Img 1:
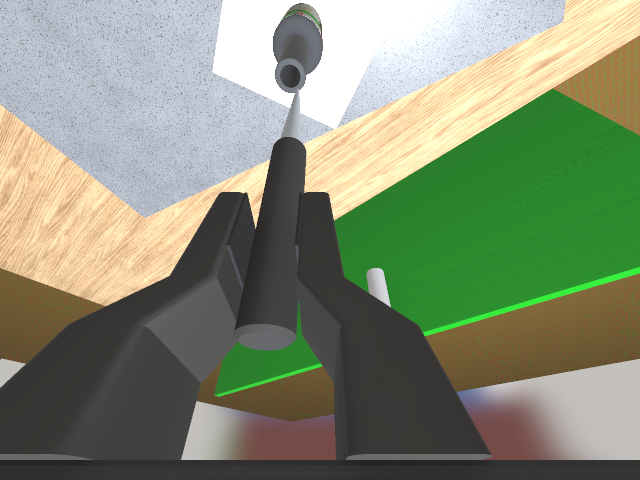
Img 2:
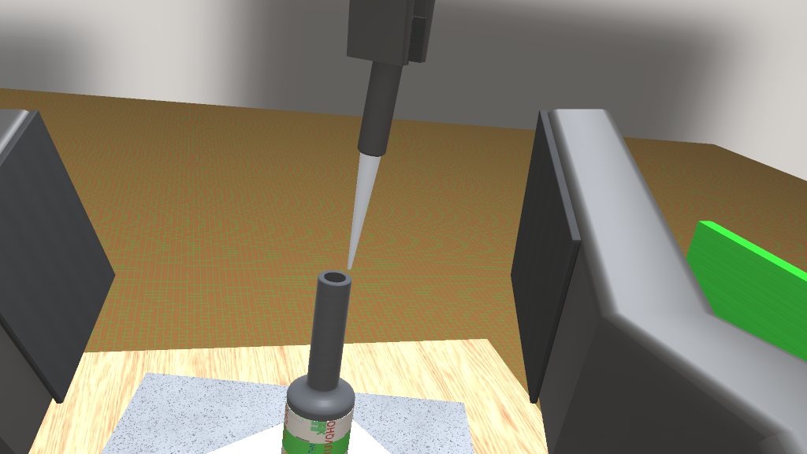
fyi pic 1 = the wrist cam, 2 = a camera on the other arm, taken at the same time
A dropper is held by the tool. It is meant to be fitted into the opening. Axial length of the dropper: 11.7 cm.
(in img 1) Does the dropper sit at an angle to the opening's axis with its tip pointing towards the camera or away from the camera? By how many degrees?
Towards, 3 degrees

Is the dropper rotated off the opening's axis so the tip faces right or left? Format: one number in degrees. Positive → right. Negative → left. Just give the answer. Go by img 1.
-1

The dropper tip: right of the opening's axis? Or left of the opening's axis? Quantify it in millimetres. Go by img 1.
Right, 4.6 mm

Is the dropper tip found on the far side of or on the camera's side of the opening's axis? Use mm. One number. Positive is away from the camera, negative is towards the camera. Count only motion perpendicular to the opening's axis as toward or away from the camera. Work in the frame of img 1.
3.4

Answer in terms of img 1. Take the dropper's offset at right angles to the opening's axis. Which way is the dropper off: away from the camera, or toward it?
away

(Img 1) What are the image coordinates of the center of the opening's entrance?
[290, 76]

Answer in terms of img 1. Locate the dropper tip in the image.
[297, 90]

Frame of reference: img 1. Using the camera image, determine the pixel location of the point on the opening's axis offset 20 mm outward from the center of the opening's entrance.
[286, 90]

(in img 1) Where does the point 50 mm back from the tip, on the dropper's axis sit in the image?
[290, 147]

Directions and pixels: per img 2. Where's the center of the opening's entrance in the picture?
[335, 277]

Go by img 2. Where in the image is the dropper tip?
[349, 268]

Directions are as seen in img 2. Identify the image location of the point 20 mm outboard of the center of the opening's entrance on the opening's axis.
[340, 234]

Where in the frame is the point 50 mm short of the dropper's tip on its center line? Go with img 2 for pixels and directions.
[369, 158]

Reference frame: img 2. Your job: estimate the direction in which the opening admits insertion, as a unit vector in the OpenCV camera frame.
[-0.14, 0.92, 0.36]

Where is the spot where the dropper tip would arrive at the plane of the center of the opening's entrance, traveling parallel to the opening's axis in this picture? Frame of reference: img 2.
[348, 277]

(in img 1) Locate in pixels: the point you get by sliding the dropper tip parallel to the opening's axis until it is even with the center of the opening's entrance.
[298, 87]
